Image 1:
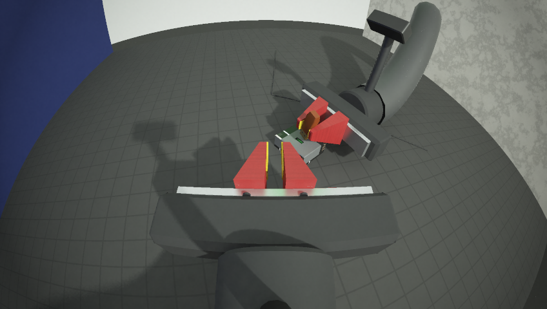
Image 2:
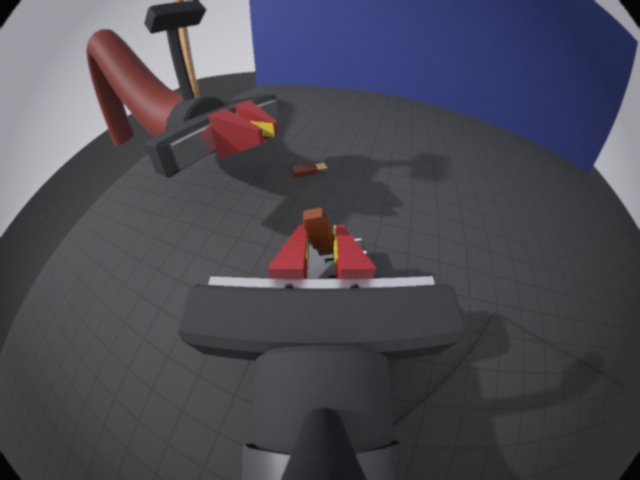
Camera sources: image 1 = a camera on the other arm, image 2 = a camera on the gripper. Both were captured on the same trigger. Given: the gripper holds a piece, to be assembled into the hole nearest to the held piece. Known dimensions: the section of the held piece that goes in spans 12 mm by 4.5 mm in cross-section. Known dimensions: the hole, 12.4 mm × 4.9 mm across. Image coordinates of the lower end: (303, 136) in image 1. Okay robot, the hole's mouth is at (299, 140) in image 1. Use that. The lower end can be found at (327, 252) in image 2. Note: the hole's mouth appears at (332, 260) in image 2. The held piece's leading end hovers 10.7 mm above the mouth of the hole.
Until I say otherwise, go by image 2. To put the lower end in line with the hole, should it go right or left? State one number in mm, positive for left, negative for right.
-4.3

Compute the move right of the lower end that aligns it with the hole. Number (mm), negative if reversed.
4.3

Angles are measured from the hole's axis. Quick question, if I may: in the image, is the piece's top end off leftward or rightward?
It is off 13° leftward.

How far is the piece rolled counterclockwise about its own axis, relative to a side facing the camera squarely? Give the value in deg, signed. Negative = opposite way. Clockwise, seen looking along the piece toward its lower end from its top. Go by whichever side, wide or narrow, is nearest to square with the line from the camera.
-16

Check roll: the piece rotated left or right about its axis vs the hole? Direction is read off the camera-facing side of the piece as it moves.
Left

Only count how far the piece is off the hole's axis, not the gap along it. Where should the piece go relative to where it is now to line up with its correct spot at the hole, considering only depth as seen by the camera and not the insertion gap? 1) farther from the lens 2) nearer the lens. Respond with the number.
1

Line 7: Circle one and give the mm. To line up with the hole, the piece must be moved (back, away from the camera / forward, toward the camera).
Back, away from the camera, 1.4 mm
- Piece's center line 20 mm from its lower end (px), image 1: (308, 126)
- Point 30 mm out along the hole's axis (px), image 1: (302, 122)
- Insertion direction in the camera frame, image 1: [-0.06, 0.68, 0.73]
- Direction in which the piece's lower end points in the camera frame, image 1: [-0.21, 0.53, 0.82]
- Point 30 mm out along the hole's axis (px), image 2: (334, 233)
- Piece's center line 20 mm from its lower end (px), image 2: (321, 236)
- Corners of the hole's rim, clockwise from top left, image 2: (324, 258), (339, 256), (341, 261), (325, 263)
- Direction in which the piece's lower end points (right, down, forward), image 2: [0.23, 0.59, 0.77]
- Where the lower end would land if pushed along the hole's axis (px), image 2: (326, 261)
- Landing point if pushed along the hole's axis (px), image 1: (302, 142)

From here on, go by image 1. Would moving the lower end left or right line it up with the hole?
Left

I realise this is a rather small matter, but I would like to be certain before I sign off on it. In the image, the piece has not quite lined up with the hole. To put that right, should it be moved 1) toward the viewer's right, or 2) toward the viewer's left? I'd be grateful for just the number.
2
